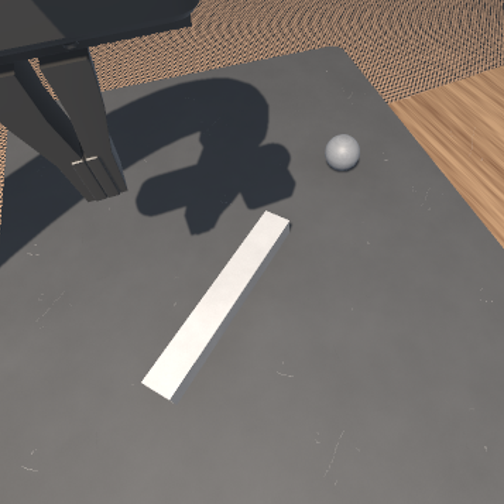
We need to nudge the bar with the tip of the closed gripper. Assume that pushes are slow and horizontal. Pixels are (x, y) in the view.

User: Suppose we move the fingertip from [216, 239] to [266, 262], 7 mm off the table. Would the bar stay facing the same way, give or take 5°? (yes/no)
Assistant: no
